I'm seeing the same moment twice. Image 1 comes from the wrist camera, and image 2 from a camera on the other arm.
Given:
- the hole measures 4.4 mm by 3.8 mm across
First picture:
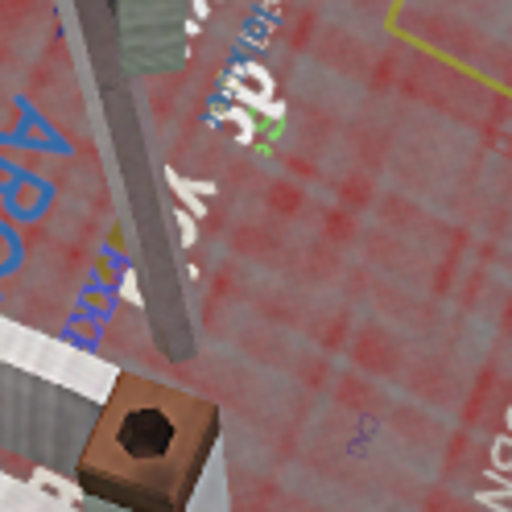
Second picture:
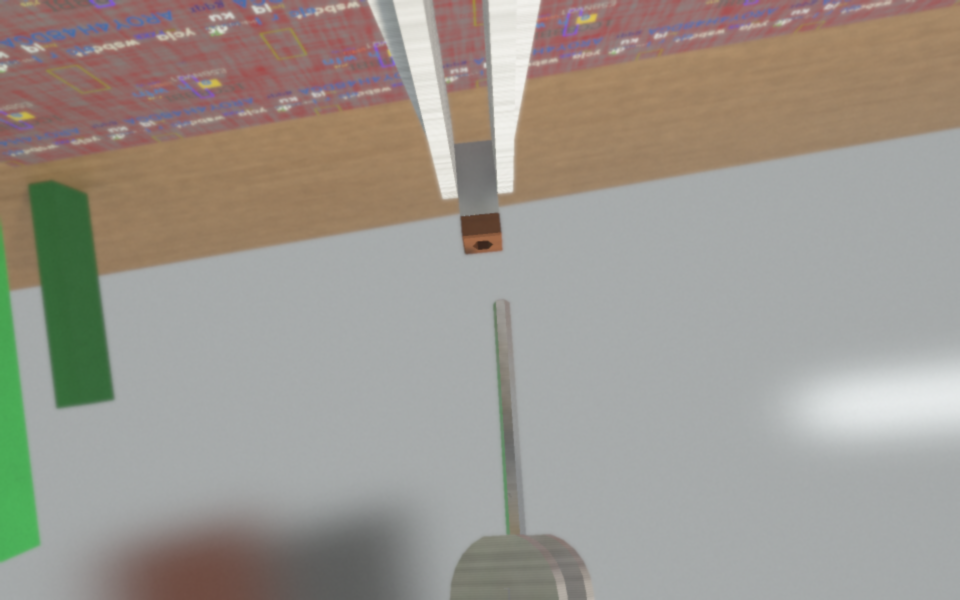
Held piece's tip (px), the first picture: [180, 341]
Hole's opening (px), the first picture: [145, 433]
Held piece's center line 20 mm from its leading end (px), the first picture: [146, 213]
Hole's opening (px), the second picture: [482, 245]
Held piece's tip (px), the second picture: [501, 302]
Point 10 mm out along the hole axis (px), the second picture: [487, 287]
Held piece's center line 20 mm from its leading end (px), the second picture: [507, 395]
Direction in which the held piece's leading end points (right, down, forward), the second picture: [-0.04, -0.89, 0.45]
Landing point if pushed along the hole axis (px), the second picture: [495, 249]
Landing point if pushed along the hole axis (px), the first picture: [190, 413]
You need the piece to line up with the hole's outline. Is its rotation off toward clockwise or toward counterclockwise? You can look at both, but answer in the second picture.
It's off toward counterclockwise.
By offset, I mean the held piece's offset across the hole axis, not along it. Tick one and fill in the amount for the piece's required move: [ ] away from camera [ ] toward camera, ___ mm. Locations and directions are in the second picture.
Toward camera, 2 mm
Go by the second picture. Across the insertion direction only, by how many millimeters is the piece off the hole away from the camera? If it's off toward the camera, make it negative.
+2 mm
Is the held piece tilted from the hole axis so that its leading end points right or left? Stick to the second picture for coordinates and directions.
Right
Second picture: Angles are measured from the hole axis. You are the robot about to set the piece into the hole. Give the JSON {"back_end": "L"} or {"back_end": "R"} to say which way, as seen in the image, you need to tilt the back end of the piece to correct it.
{"back_end": "R"}
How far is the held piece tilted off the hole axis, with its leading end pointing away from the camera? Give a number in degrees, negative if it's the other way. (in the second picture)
2
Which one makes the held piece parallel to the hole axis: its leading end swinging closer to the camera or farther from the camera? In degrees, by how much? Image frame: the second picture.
2° closer
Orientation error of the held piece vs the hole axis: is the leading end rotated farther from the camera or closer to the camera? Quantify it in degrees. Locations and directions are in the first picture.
1° farther
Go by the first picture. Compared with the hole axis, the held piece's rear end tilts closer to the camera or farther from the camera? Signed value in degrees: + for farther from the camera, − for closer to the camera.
-1
